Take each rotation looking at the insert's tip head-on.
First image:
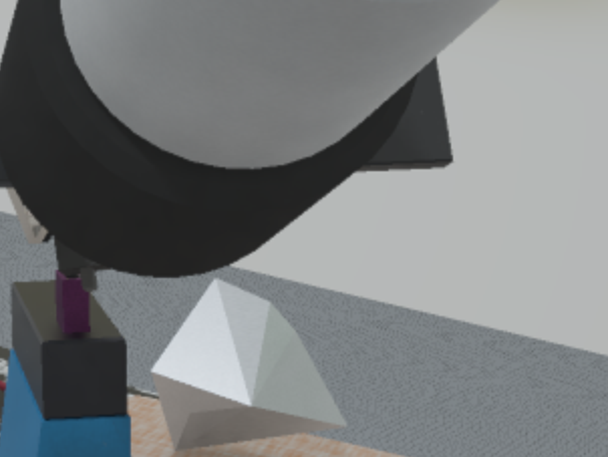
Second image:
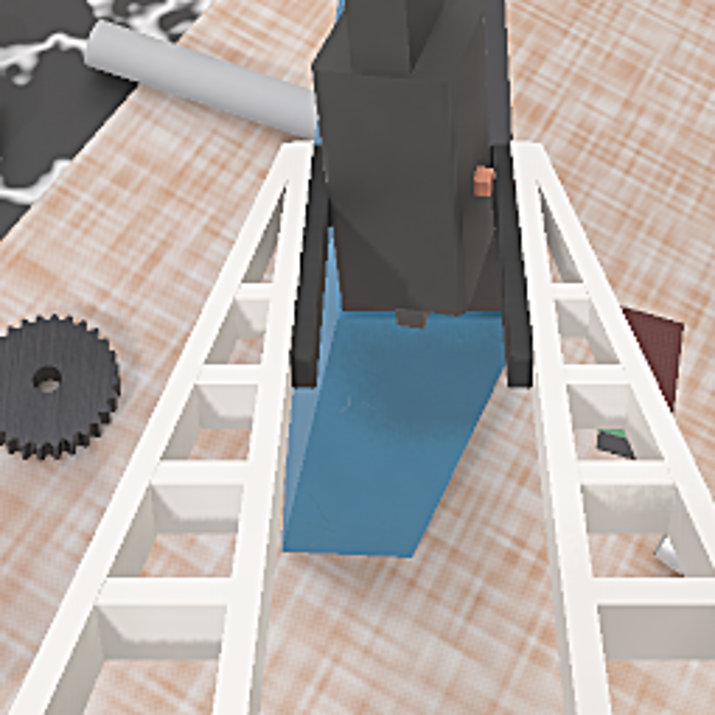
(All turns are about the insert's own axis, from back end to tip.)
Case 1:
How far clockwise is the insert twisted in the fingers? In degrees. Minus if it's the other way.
-15
